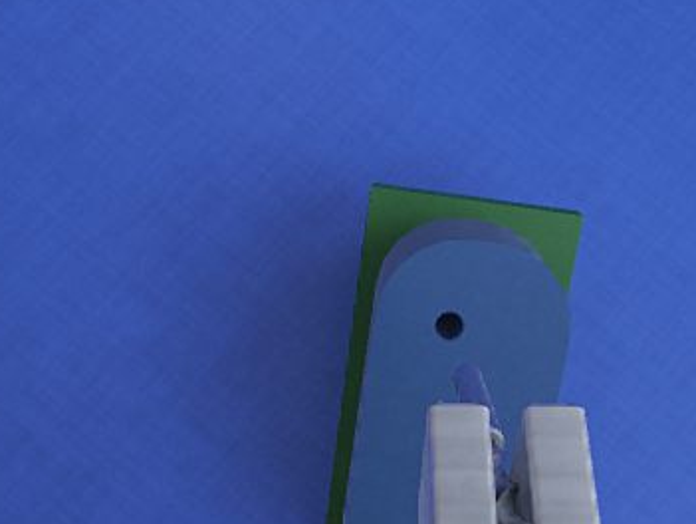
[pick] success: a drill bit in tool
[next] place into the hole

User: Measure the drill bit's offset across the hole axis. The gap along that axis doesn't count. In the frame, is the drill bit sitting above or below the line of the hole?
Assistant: Above
